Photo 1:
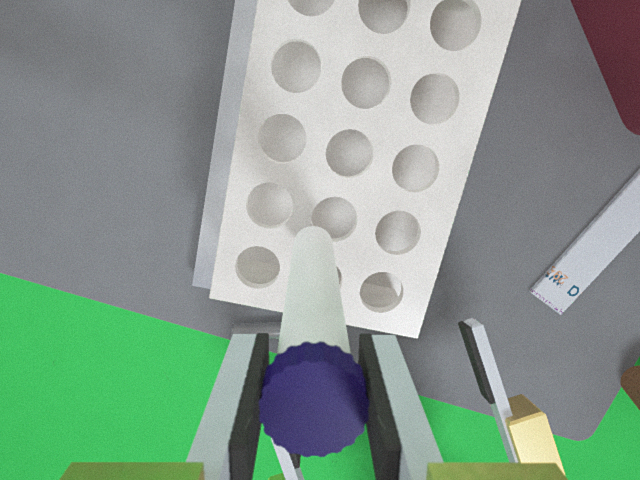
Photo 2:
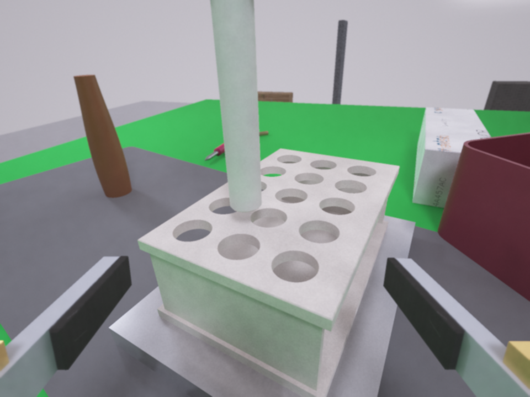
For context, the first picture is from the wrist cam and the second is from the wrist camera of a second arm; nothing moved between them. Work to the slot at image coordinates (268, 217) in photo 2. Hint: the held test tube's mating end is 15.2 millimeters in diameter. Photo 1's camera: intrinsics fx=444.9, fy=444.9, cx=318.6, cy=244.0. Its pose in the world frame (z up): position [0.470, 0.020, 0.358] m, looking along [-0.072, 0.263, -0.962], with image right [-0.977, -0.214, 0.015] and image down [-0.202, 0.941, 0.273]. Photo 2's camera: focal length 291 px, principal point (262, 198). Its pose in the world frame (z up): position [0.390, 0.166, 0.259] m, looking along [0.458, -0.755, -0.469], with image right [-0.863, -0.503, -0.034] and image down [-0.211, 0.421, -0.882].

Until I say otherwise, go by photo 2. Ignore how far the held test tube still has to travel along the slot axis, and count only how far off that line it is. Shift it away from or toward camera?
Away
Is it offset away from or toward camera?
Toward
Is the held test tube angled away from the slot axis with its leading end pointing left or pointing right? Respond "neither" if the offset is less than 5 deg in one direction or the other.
neither
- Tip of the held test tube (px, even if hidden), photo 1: (313, 244)
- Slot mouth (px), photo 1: (334, 219)
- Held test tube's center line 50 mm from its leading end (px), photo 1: (313, 292)
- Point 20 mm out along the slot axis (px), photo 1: (337, 231)
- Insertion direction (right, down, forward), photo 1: [-0.01, -0.27, 0.96]
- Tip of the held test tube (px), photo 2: (246, 205)
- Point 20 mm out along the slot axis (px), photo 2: (267, 181)
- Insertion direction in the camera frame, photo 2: [0.03, 0.88, 0.47]
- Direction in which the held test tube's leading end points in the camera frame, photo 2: [0.03, 0.88, 0.47]
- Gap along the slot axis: 10.0 mm
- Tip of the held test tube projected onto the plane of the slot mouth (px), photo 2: (247, 222)
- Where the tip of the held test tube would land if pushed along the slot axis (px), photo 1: (313, 237)
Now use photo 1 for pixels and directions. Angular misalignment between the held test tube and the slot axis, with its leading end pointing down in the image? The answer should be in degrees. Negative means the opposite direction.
0
